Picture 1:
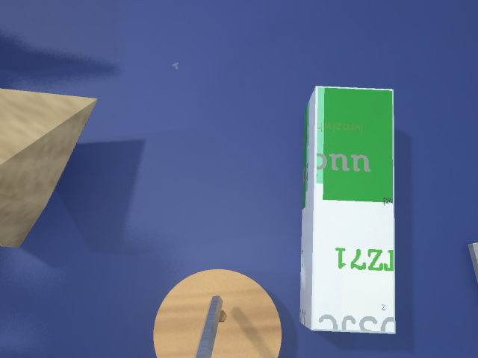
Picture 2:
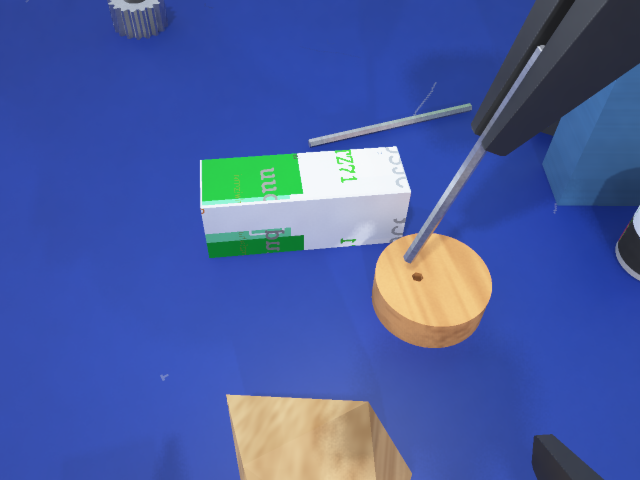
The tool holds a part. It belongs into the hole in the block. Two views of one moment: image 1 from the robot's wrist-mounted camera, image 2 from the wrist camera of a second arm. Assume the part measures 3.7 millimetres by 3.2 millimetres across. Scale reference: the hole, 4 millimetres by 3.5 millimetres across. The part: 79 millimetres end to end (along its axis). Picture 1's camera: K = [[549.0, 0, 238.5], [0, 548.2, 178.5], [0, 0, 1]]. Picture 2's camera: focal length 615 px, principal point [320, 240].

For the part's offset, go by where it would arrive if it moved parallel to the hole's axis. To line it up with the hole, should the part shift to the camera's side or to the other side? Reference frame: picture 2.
the other side
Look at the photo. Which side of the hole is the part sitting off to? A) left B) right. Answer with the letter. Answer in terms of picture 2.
A
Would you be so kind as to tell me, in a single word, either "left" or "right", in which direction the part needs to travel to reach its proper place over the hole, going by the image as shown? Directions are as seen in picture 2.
right
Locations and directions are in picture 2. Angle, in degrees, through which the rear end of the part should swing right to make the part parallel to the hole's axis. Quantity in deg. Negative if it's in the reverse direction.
-14
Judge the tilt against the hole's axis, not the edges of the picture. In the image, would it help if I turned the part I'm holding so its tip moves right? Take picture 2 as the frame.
Yes
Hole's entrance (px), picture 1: [220, 316]
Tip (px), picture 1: [216, 301]
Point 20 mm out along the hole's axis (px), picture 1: [218, 322]
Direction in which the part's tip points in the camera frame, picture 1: [0.04, -0.08, 1.00]
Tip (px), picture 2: [408, 259]
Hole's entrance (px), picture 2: [417, 276]
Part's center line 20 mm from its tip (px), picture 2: [434, 218]
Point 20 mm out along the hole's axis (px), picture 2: [427, 238]
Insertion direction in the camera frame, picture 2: [-0.03, 0.64, 0.77]
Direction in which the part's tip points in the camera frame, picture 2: [-0.28, 0.61, 0.74]
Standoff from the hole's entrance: 11.5 mm
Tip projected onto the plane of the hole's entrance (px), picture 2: [403, 280]
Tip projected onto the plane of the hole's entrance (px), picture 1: [217, 299]
